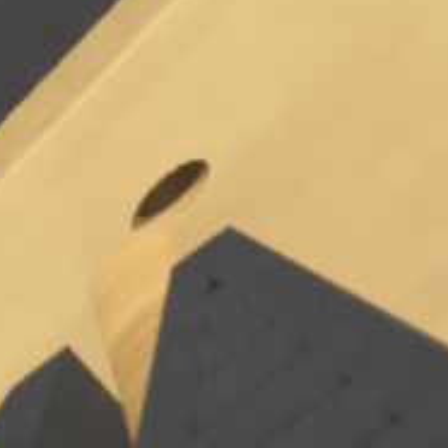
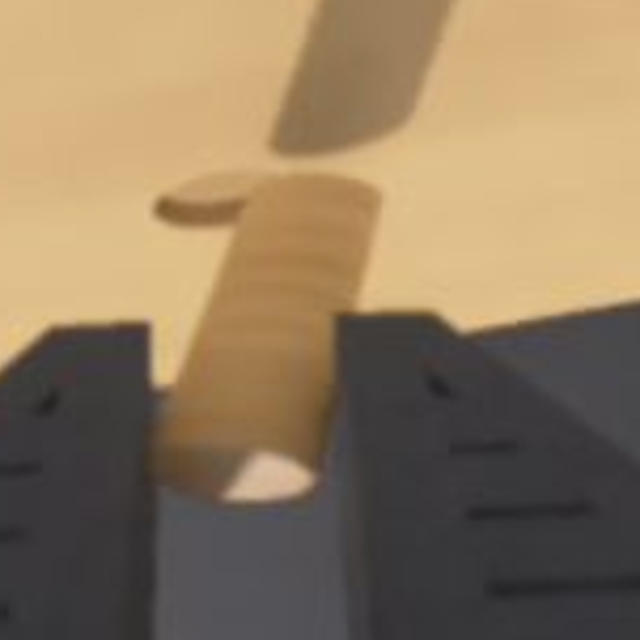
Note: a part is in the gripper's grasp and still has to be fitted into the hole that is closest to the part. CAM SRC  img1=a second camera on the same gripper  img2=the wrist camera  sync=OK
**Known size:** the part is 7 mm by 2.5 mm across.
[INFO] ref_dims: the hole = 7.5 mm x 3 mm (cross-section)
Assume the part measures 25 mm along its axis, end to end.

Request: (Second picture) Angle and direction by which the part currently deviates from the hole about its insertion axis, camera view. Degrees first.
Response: 9° clockwise
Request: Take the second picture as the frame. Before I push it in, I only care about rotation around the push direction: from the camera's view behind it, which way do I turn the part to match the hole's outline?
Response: Counterclockwise
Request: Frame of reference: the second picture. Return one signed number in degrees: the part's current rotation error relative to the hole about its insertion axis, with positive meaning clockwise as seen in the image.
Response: 9
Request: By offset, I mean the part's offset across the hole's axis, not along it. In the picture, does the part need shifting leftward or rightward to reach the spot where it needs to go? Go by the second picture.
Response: It needs shifting leftward.
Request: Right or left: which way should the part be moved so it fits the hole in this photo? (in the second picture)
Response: left
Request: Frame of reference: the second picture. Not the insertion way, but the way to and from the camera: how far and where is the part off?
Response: 0.9 mm too close to the camera
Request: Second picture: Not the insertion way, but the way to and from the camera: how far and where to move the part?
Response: 0.9 mm farther from the camera
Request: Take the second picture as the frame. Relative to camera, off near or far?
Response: Near
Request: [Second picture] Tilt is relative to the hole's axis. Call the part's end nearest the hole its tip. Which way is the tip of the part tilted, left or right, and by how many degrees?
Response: Right, 11 degrees
